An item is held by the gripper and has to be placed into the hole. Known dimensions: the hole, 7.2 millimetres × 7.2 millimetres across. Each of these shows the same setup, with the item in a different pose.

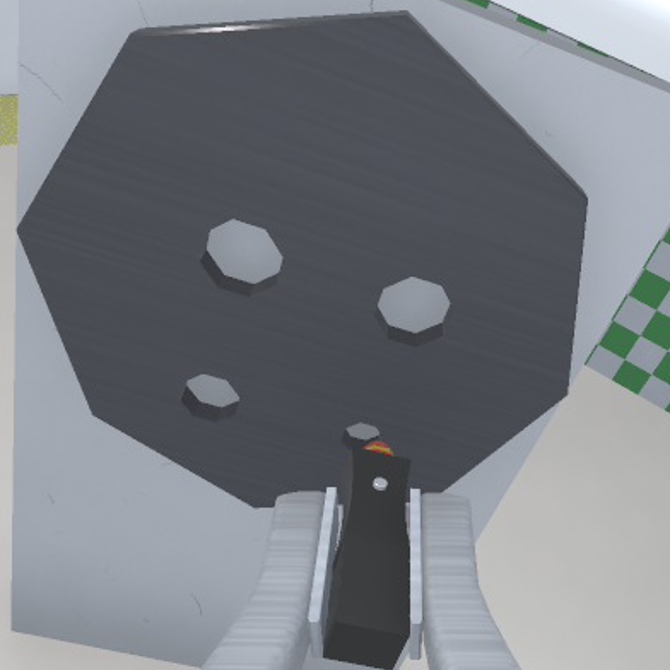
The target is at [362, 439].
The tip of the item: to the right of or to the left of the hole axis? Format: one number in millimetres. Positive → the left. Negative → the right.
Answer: -2.9
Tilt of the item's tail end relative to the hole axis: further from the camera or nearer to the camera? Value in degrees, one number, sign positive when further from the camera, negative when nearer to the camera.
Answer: -1.6
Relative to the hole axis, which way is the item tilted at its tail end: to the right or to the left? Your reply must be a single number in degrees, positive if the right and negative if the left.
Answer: -0.1
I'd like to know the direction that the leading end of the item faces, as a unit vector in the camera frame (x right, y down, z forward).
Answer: [0.01, -0.57, 0.82]

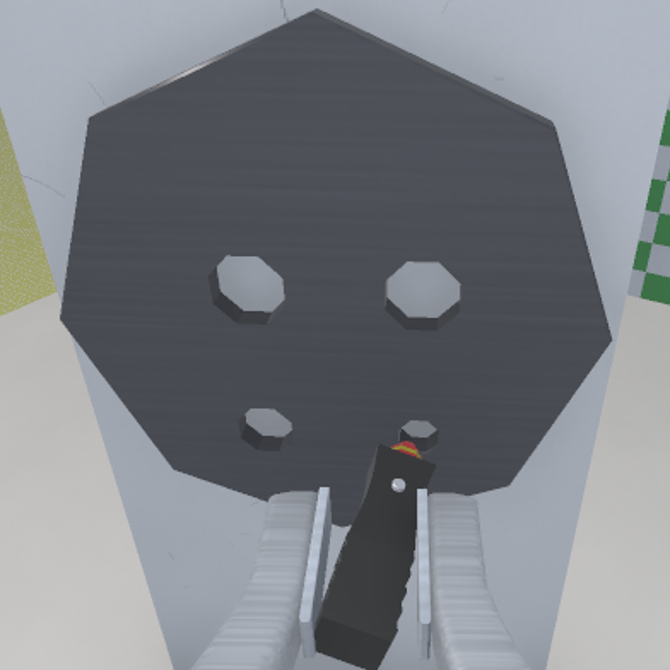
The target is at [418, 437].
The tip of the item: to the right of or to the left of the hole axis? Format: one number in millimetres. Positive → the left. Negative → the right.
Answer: 1.8
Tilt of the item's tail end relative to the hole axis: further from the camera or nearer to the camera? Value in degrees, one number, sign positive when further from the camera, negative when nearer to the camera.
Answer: 0.8
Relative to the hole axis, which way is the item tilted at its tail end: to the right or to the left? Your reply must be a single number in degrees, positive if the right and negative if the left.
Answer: -7.4
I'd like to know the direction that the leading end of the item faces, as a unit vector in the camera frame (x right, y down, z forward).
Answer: [0.19, -0.57, 0.80]

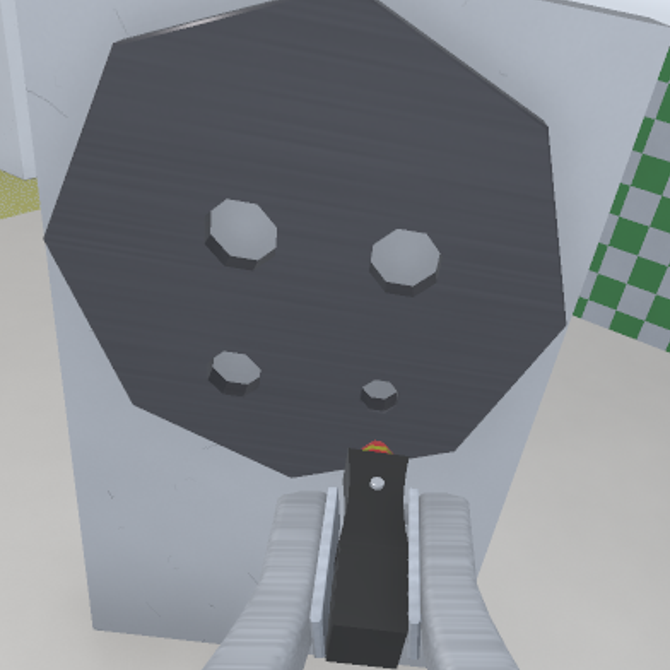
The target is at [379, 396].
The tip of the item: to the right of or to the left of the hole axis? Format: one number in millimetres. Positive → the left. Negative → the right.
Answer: 0.0
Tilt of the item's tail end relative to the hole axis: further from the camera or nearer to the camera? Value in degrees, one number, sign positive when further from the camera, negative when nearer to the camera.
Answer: 0.1
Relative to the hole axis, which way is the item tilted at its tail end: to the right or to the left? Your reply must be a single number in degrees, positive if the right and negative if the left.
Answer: 0.2
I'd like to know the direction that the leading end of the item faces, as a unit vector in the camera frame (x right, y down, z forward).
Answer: [0.01, -0.57, 0.82]

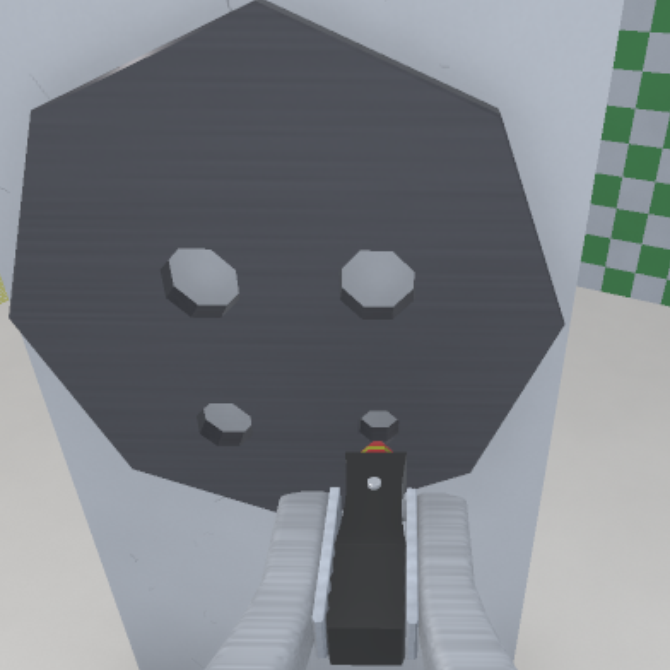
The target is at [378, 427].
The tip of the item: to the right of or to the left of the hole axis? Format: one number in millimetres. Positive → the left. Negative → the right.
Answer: 0.0
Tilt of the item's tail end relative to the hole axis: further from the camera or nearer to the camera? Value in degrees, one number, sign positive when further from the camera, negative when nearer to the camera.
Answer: 0.0
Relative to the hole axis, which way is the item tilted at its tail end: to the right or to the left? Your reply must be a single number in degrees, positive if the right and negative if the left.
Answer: 0.0
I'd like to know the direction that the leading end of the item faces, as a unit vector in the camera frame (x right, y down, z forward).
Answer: [0.01, -0.57, 0.82]

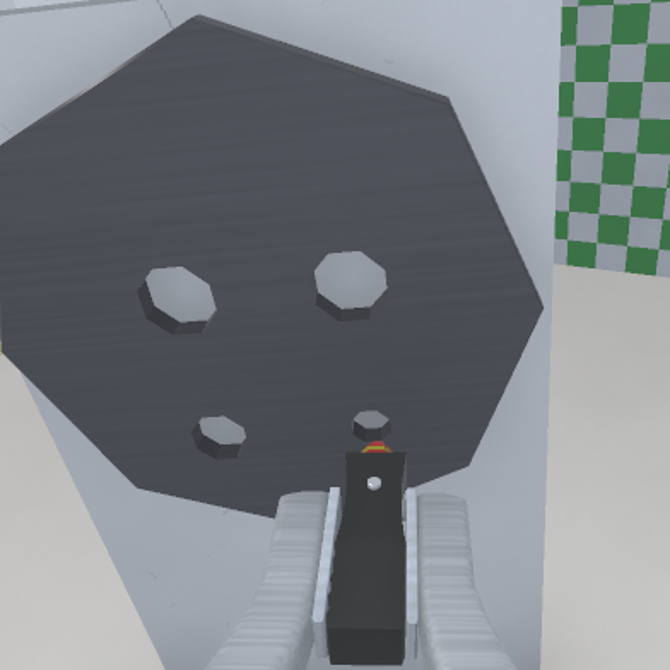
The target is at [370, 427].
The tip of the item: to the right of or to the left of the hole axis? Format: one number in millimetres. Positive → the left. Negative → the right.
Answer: -1.5
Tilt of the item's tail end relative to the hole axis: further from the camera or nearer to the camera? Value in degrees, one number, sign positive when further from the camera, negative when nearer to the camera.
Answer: 0.0
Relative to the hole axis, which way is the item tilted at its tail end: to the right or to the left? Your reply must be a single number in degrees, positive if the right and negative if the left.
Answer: 0.0
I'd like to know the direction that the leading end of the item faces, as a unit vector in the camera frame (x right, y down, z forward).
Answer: [0.01, -0.57, 0.82]

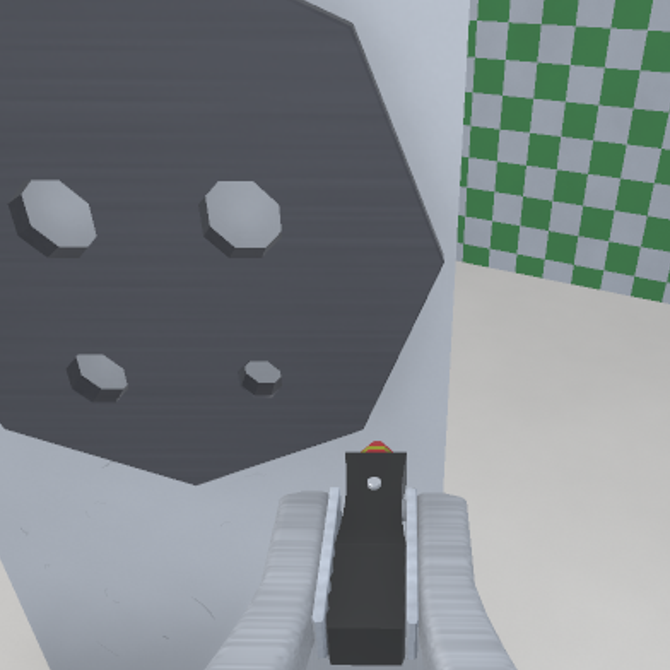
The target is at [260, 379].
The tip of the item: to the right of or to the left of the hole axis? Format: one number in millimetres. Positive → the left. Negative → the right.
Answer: -22.3
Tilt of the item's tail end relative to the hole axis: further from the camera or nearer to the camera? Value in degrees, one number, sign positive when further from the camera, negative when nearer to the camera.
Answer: 1.2
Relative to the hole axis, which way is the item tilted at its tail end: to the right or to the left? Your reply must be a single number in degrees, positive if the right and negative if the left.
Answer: -0.8
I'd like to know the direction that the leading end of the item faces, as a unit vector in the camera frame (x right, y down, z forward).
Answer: [0.01, -0.57, 0.82]

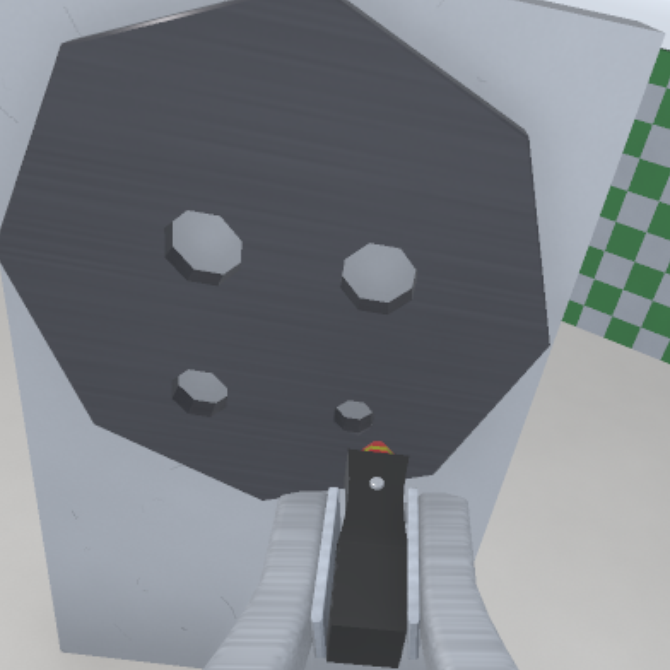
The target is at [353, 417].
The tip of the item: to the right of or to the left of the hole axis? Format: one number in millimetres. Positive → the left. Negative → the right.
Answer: -4.9
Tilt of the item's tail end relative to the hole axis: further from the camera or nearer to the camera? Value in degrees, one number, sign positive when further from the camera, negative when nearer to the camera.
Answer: 0.0
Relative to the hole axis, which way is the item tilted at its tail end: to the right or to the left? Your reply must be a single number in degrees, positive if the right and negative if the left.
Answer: 0.0
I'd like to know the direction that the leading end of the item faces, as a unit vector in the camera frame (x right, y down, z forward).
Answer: [0.01, -0.57, 0.82]

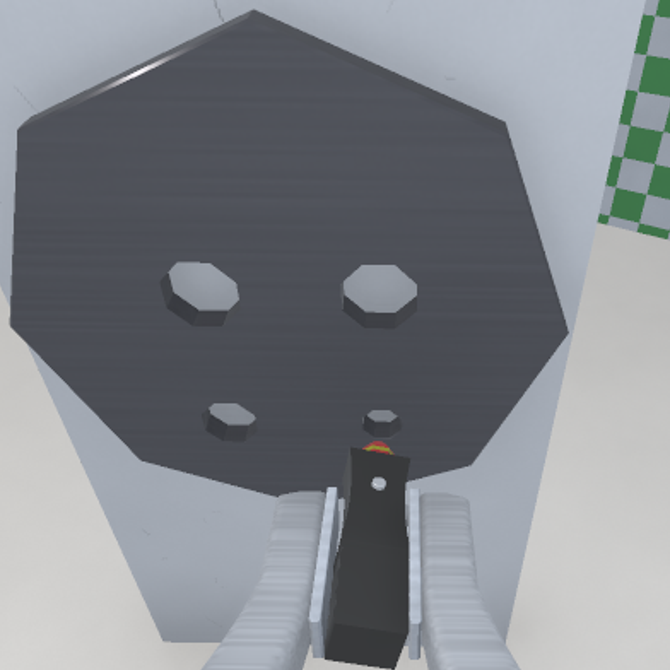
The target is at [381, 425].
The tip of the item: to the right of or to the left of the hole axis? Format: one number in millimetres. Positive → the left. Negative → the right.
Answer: 0.5
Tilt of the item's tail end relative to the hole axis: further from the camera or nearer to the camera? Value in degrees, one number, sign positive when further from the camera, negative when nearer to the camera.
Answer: -7.7
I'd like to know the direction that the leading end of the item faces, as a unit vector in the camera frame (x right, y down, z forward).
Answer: [0.01, -0.57, 0.82]
